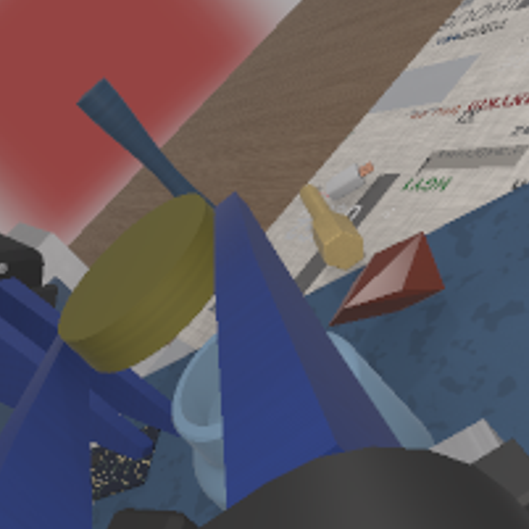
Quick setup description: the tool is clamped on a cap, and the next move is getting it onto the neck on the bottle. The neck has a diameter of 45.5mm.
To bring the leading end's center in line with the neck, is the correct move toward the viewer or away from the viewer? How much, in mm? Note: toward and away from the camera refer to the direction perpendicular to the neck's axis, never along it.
away, 6.0 mm

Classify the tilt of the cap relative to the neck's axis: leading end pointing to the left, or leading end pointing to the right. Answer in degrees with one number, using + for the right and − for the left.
0
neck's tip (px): (230, 369)
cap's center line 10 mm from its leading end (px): (134, 268)
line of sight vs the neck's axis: 60°
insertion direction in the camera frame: [0.66, 0.71, 0.24]
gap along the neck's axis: 33.3 mm
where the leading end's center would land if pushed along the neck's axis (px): (240, 375)
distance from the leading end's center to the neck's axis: 6.1 mm
